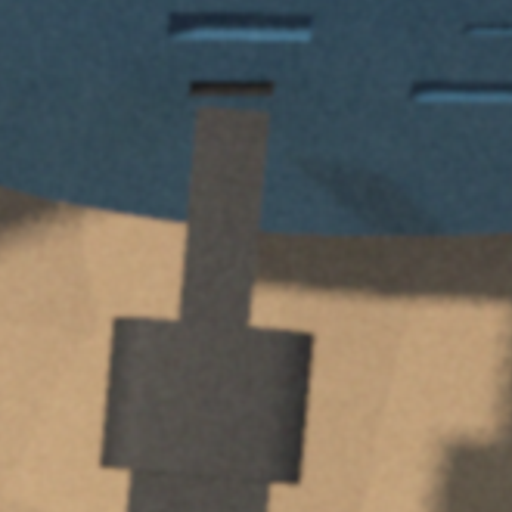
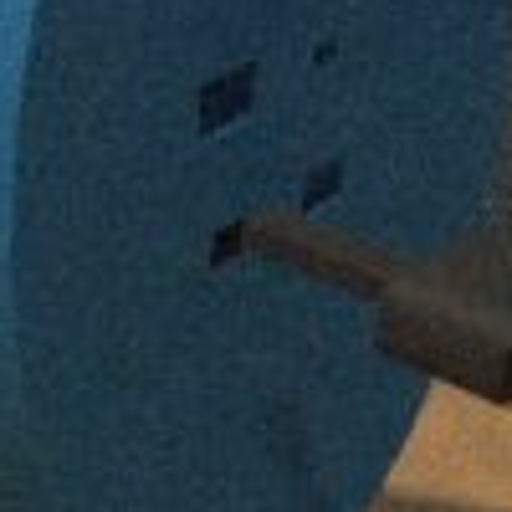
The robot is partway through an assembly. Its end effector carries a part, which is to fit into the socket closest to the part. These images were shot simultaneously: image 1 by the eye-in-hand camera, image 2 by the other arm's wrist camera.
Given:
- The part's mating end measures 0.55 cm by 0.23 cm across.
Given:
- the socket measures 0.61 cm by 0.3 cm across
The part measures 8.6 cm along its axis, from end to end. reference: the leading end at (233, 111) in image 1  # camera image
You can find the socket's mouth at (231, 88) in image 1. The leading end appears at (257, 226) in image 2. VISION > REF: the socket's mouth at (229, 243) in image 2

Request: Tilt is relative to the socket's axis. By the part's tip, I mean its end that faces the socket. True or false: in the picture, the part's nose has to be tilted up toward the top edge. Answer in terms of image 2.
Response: False
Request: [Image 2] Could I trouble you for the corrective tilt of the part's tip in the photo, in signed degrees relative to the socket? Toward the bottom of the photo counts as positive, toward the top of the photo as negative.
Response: +11°
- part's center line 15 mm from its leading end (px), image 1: (215, 306)
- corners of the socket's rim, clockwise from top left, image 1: (192, 80), (272, 81), (269, 95), (191, 94)
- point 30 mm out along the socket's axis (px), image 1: (225, 466)
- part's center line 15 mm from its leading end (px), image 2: (407, 286)
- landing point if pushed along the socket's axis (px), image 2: (230, 221)
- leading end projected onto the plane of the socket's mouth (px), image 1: (233, 79)
